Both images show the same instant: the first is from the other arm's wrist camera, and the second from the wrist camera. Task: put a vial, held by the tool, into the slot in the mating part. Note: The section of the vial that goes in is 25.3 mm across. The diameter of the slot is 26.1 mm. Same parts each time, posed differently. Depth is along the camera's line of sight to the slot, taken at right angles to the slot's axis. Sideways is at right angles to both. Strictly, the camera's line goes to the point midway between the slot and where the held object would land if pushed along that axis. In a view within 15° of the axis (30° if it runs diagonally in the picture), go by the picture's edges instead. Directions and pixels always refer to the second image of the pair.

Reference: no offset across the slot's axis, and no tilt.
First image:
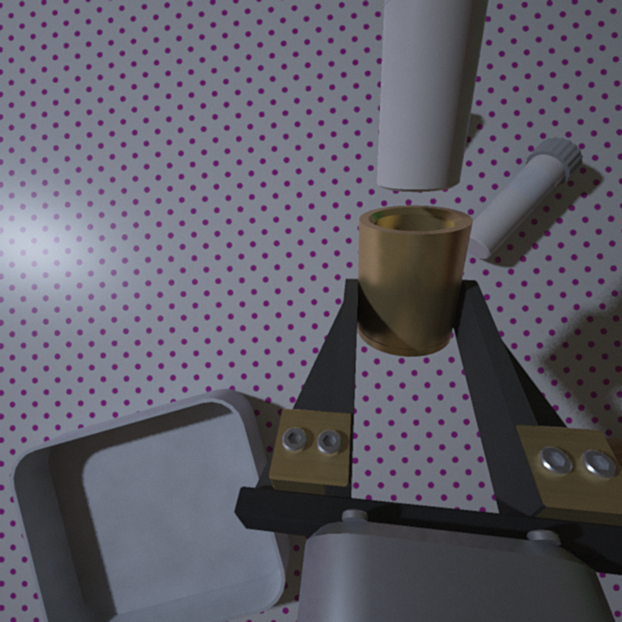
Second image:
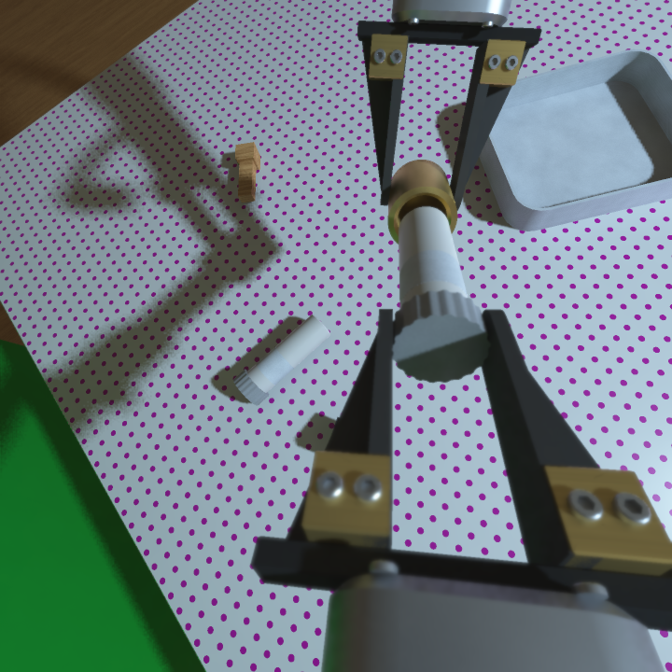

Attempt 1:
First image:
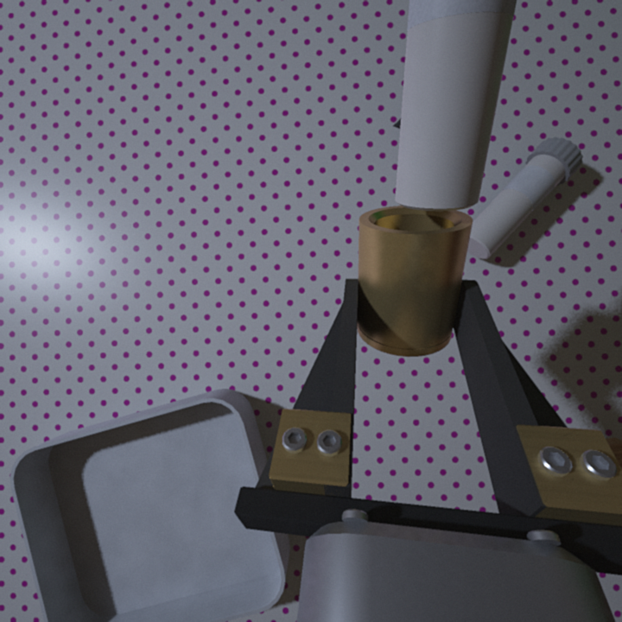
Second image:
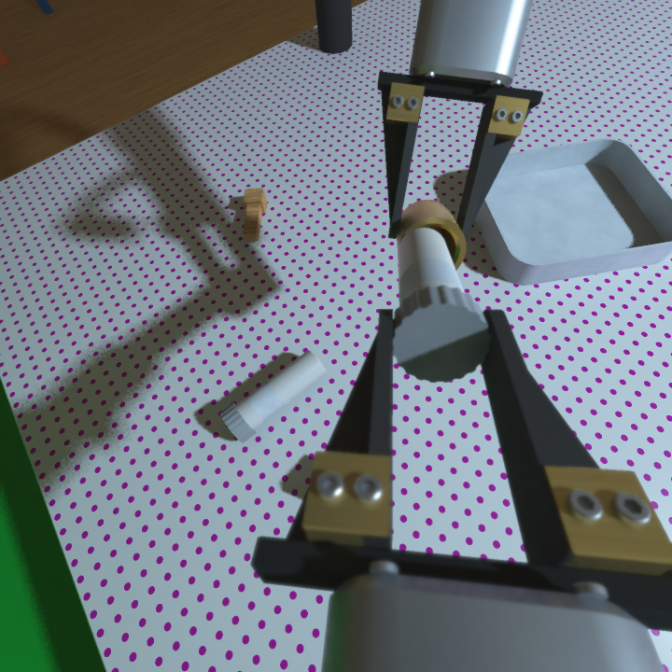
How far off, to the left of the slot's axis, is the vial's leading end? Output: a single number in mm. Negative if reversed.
5
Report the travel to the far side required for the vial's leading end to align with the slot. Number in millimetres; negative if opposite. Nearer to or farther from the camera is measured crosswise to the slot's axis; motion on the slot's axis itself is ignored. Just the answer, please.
4
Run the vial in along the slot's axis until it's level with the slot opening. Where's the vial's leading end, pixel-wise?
(420, 247)
